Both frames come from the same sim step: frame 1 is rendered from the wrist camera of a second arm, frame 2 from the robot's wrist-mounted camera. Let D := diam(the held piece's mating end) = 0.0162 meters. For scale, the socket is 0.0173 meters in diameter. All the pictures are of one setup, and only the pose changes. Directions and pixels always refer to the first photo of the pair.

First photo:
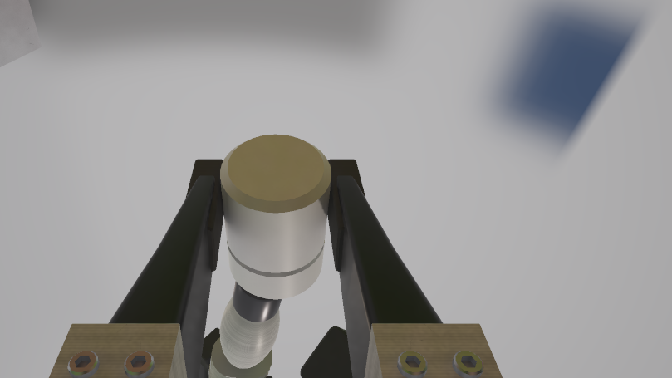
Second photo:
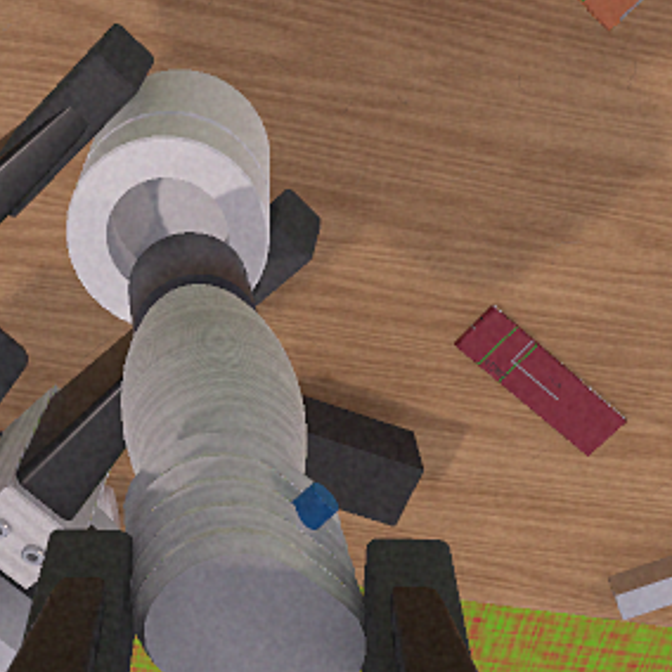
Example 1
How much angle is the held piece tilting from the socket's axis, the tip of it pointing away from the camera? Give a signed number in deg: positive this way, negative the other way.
-2

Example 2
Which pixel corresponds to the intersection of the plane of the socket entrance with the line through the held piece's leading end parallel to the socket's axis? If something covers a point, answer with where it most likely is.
(261, 258)

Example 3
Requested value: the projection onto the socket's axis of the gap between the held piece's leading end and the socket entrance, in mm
10

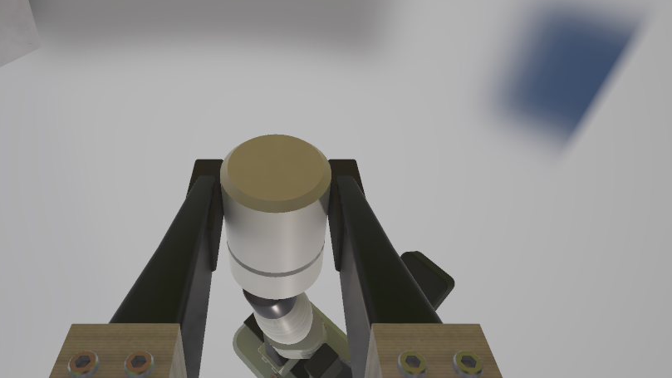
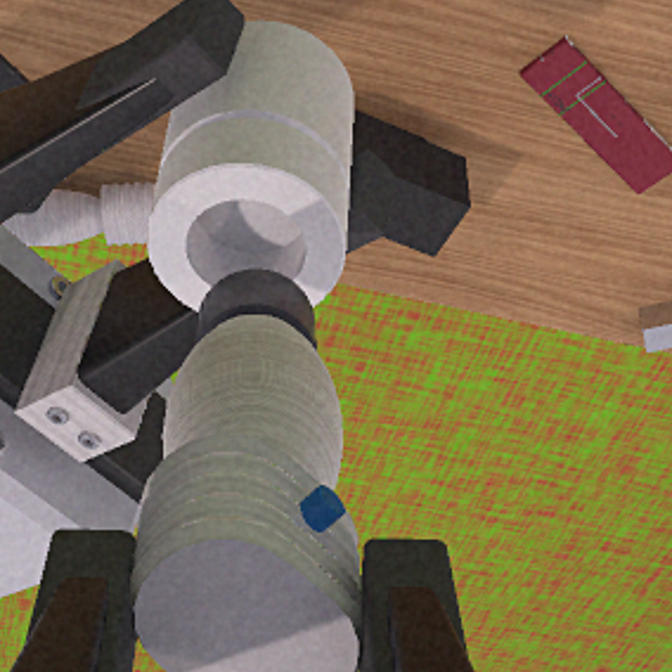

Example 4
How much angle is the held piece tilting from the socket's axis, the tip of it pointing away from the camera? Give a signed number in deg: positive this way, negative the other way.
-15

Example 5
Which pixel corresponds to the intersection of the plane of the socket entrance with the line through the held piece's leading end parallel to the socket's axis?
(265, 258)

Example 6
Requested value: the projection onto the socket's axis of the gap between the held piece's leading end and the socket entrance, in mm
13

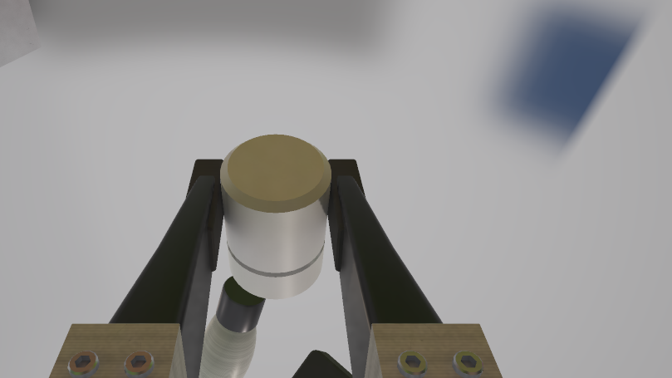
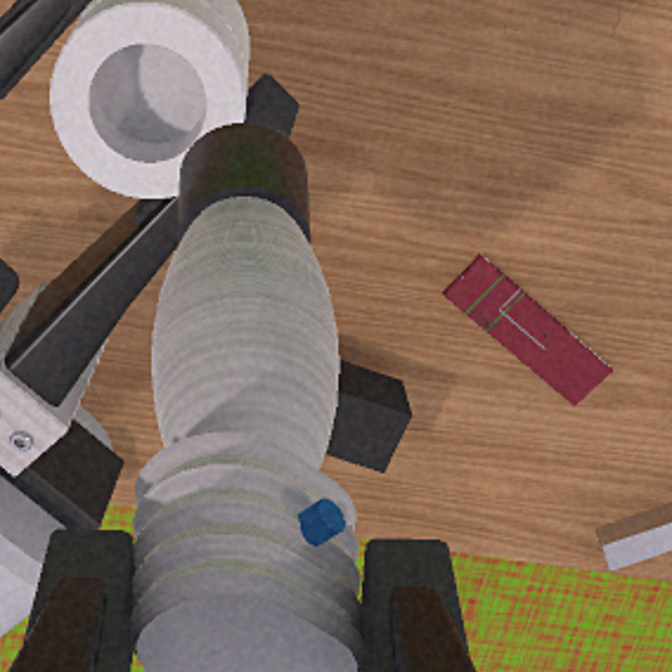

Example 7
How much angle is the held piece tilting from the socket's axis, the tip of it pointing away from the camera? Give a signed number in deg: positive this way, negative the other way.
13

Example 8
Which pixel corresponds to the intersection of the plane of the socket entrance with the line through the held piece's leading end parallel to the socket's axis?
(241, 234)

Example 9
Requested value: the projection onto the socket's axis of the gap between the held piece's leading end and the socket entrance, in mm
31

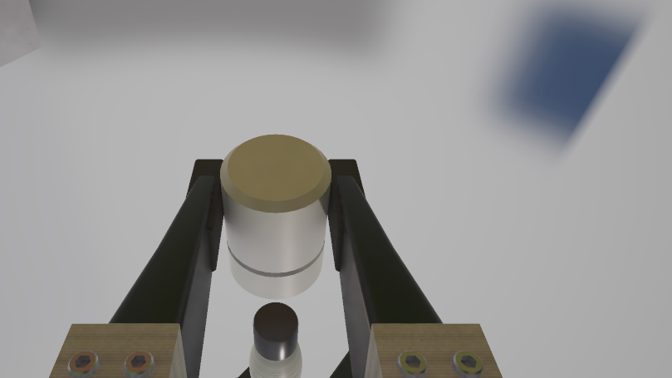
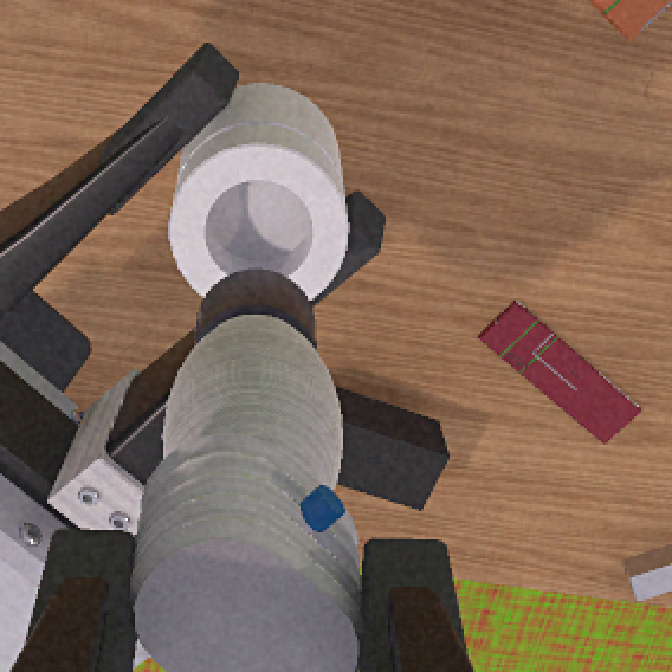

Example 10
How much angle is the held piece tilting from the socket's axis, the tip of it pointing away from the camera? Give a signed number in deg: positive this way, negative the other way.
0

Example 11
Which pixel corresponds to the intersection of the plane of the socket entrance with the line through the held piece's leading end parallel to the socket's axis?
(275, 259)

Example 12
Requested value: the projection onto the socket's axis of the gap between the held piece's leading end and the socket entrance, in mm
36

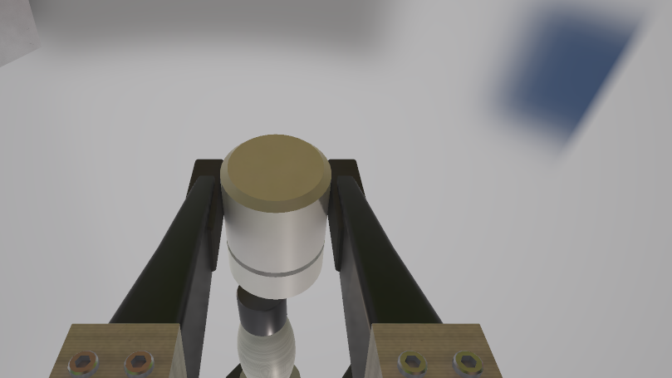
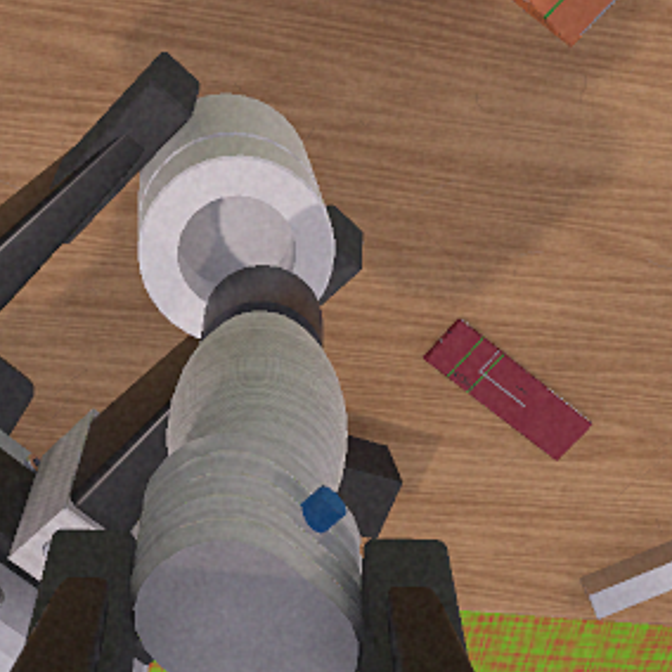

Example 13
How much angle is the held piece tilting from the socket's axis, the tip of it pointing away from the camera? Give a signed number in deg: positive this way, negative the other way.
5

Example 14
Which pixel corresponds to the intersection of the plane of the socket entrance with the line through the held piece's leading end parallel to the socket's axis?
(260, 262)

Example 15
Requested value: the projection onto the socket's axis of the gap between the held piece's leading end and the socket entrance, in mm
15

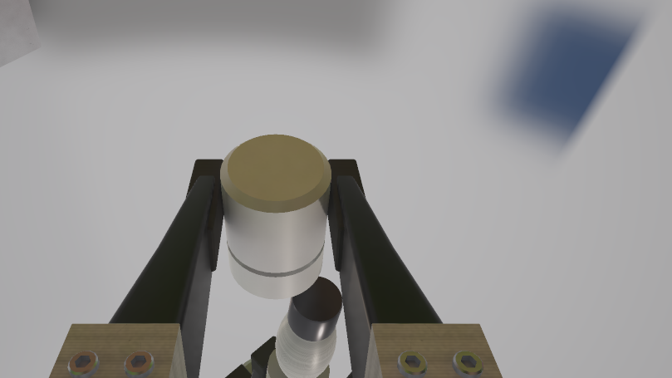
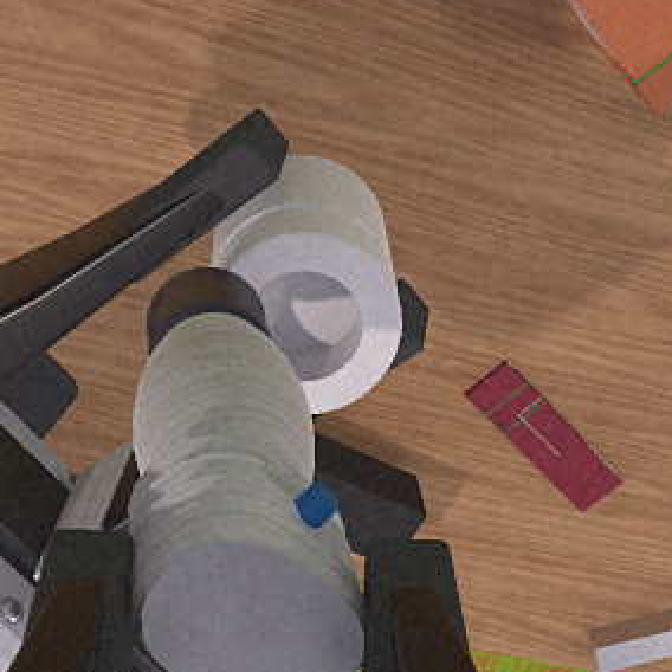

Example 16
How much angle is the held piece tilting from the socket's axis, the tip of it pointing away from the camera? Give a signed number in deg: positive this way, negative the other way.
-4

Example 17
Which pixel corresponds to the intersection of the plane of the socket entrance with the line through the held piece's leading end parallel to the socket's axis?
(319, 278)

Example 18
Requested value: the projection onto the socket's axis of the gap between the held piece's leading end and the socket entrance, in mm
10
